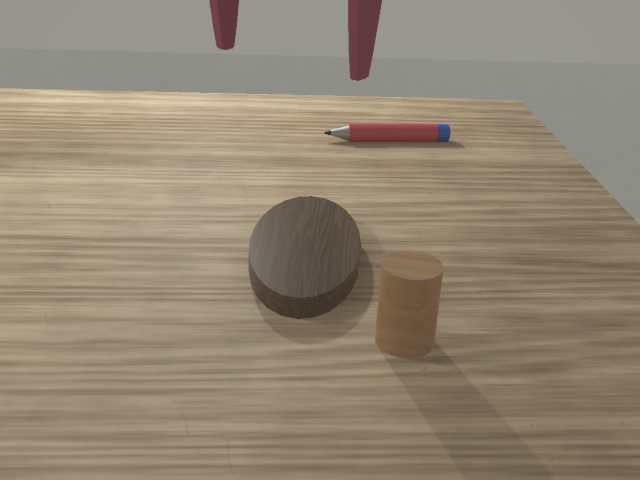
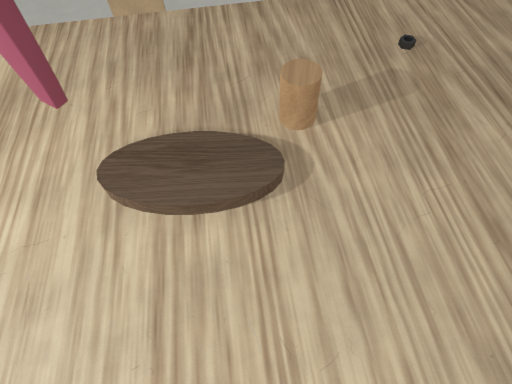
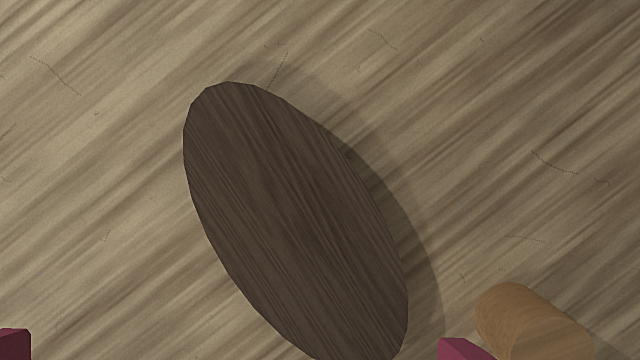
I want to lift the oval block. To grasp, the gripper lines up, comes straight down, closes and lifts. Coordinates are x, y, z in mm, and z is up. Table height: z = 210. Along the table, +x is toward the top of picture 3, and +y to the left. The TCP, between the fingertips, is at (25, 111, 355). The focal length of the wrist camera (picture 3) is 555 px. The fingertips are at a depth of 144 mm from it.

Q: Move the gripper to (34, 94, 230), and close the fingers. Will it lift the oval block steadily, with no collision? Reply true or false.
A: false

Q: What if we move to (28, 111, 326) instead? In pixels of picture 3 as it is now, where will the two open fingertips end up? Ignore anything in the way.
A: (77, 302) and (415, 309)

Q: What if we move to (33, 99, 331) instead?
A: (110, 289) and (459, 298)
